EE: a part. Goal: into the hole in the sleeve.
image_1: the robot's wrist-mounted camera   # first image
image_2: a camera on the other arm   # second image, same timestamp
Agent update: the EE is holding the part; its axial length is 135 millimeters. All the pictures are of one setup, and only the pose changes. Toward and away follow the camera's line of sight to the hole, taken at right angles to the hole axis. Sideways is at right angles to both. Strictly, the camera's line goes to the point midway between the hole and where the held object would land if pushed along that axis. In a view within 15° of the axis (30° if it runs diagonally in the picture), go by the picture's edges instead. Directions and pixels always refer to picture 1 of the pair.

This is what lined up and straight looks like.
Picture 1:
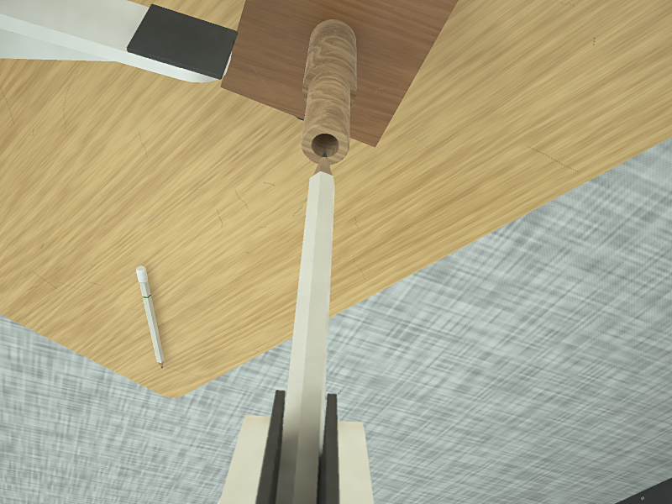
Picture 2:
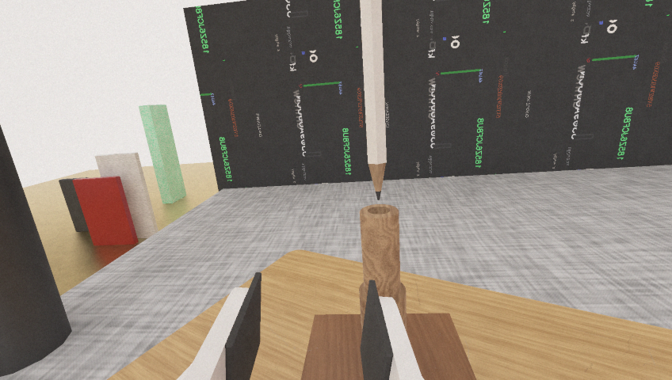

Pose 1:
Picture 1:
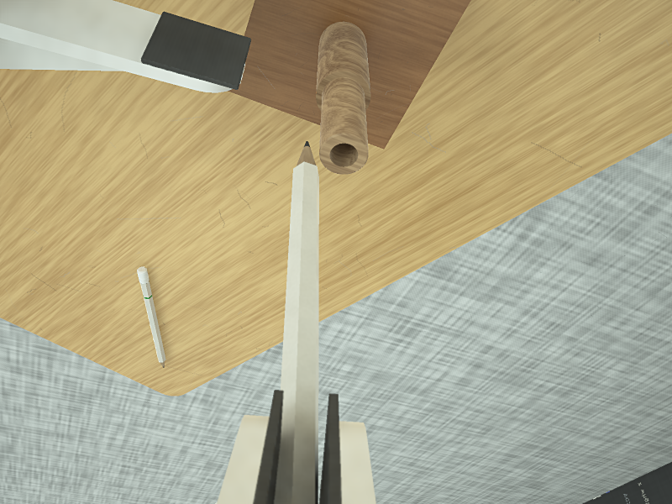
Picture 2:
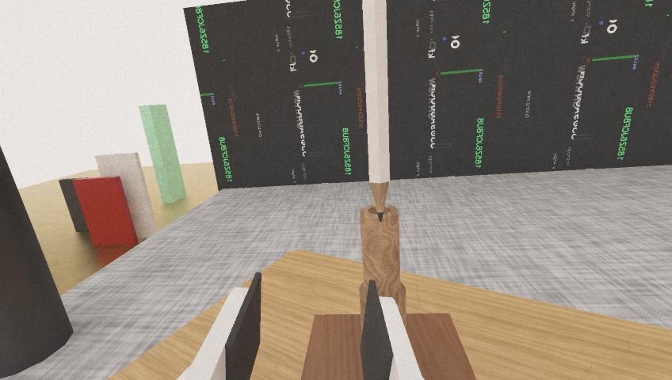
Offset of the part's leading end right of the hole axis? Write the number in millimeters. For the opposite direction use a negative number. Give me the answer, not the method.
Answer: -10.4
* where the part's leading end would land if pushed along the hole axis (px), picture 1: (307, 141)
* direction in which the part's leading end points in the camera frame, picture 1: [-0.02, -0.72, 0.69]

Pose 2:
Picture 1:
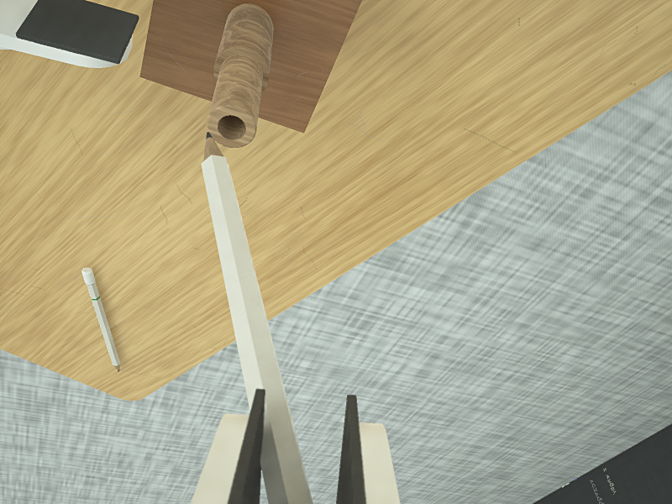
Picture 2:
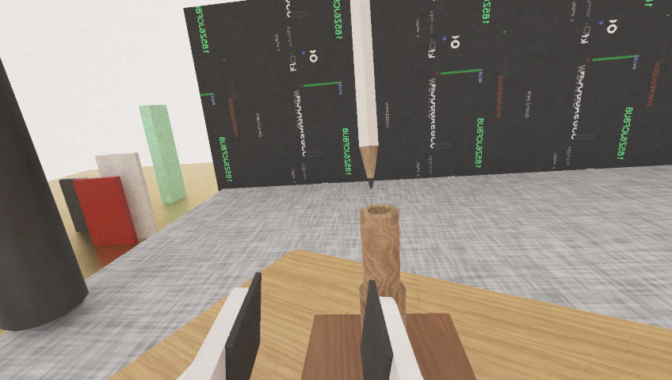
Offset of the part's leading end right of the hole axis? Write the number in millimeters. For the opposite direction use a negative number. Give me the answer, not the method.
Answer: -5.8
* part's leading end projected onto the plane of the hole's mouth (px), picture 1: (212, 113)
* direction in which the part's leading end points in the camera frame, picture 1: [-0.28, -0.73, 0.62]

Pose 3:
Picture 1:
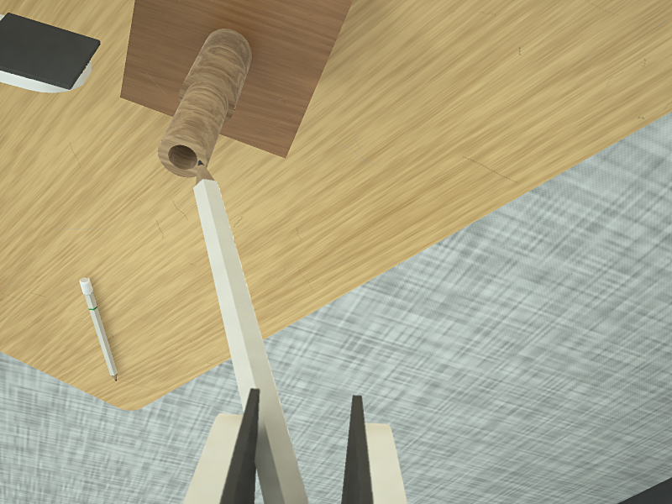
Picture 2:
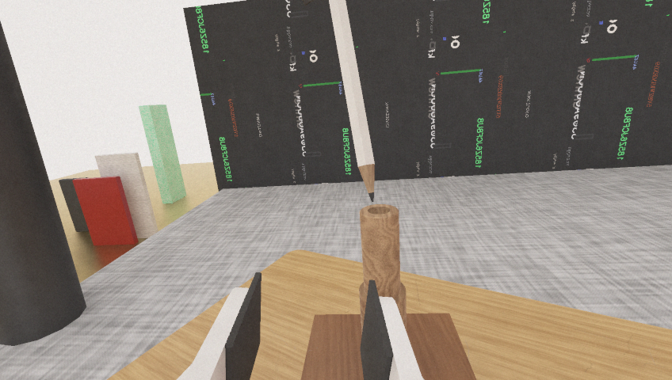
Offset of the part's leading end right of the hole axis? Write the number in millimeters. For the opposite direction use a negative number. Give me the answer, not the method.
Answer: 4.5
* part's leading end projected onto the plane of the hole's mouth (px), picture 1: (201, 157)
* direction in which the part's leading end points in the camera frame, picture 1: [-0.32, -0.66, 0.68]

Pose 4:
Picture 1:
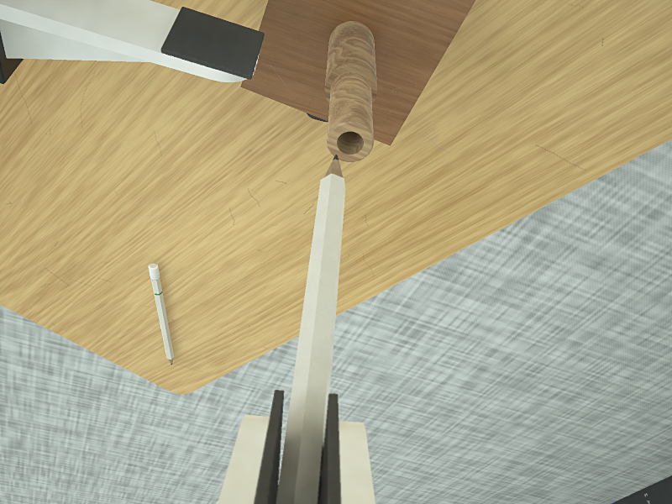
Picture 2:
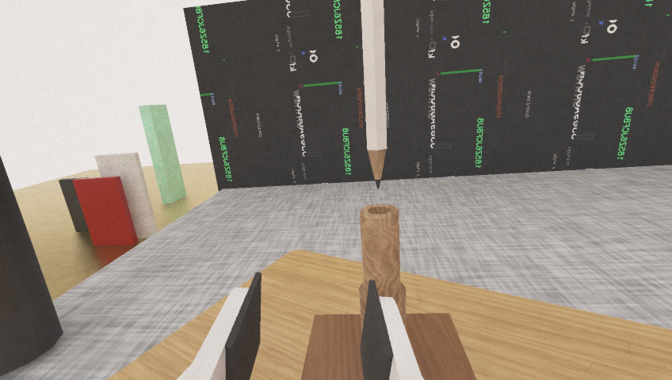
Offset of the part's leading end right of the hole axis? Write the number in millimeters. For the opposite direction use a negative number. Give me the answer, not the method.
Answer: -3.9
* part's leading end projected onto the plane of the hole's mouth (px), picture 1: (337, 137)
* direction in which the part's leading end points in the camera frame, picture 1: [0.06, -0.69, 0.72]
